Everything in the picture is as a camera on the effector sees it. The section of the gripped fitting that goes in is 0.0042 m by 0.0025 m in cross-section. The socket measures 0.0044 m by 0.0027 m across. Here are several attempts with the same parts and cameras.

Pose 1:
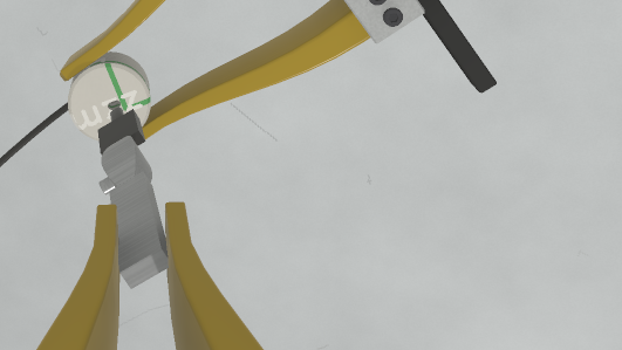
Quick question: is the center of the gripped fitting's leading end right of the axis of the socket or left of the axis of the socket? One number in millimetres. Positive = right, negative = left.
0.8

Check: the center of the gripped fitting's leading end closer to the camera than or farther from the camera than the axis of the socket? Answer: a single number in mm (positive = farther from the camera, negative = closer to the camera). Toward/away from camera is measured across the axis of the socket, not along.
-1.5

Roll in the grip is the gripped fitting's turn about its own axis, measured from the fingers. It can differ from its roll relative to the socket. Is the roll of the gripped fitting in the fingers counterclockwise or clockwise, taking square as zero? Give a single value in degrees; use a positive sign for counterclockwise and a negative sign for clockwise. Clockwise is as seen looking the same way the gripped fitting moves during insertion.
28.5

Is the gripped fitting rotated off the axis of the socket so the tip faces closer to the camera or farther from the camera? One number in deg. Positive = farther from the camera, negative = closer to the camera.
-2.0

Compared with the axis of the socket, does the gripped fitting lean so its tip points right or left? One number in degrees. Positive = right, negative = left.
-4.9

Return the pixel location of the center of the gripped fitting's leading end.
(116, 112)

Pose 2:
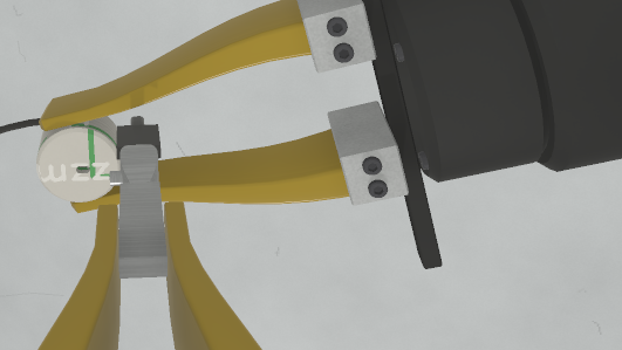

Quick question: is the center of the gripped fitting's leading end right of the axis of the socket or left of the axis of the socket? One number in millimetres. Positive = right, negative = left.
16.4

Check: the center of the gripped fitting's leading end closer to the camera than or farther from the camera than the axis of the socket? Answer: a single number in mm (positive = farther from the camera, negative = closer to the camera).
-18.6

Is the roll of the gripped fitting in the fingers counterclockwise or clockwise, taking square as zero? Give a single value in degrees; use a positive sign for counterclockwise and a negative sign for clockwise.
0.0

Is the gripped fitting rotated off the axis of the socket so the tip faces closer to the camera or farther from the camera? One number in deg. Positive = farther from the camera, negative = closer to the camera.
6.9

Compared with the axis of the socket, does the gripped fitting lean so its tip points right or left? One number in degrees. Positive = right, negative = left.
0.5

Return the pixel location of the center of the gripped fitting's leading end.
(137, 119)

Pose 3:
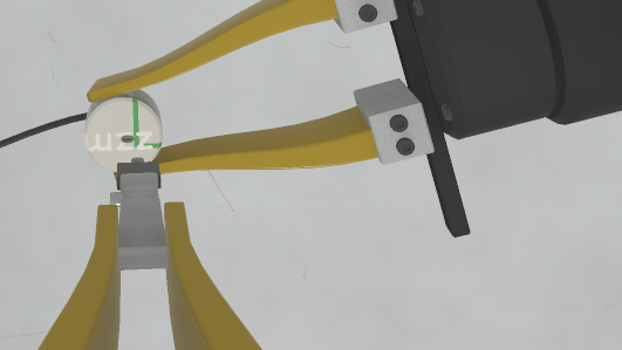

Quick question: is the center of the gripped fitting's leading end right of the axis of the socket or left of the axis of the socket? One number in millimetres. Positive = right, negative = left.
3.1

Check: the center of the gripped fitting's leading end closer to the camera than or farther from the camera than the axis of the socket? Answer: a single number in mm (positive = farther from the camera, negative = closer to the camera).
-0.1

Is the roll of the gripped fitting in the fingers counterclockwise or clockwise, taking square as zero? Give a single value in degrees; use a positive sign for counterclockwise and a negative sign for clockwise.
0.0

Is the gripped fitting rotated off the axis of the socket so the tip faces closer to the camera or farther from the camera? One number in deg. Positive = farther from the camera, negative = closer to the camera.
8.2

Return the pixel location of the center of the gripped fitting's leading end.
(137, 161)

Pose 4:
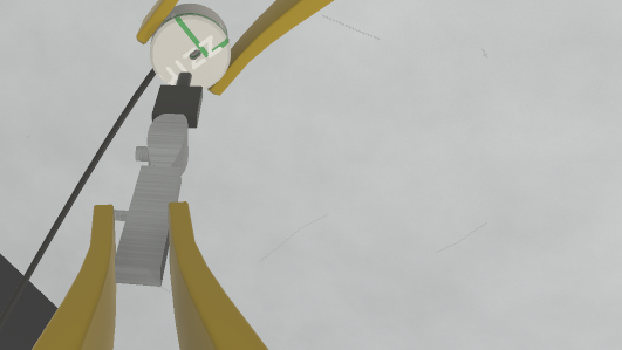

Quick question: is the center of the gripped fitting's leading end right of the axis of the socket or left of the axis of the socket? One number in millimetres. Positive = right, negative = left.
-3.2

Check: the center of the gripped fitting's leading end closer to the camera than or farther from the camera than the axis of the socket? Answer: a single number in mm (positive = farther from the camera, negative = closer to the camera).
-1.5

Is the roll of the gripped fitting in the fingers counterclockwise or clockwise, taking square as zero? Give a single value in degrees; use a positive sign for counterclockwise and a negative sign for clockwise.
1.1

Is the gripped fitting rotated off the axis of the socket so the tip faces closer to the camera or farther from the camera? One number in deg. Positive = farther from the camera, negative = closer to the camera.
-6.5

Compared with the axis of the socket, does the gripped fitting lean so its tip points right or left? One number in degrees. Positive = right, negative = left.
6.3

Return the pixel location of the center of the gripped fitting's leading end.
(185, 75)

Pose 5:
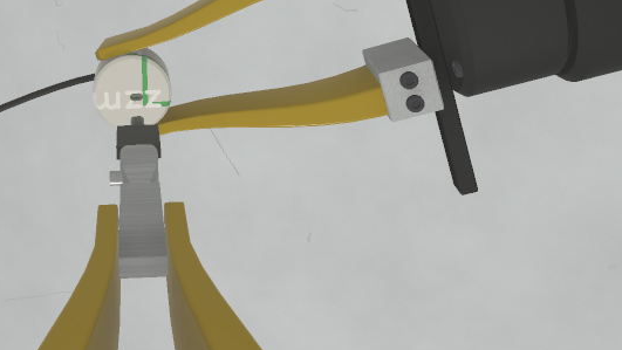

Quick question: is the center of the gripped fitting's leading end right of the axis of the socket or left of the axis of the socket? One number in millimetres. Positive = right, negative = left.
0.0

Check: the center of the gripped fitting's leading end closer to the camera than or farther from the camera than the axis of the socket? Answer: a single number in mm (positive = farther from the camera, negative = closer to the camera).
0.0

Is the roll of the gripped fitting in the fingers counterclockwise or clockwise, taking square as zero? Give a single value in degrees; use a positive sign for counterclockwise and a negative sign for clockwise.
0.0

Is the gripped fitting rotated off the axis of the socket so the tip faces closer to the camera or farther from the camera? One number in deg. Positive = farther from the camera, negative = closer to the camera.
0.0

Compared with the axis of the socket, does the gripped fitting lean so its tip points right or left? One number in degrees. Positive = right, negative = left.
0.0

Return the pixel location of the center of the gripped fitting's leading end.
(137, 119)

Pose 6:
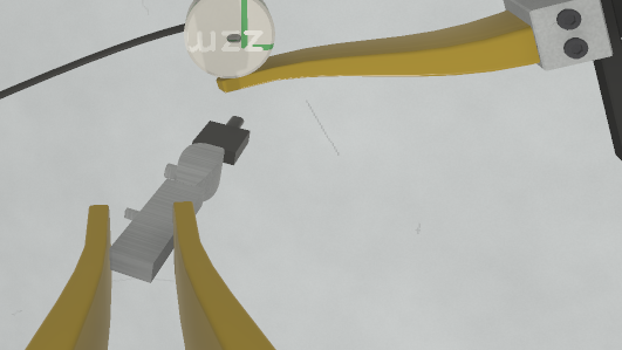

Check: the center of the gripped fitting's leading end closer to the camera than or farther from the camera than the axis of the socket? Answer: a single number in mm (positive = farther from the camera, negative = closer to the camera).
25.1

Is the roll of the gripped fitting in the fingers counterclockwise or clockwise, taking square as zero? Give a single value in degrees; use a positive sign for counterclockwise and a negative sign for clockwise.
-8.5

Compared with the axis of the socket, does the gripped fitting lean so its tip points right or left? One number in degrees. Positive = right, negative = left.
16.5

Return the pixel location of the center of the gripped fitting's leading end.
(237, 120)
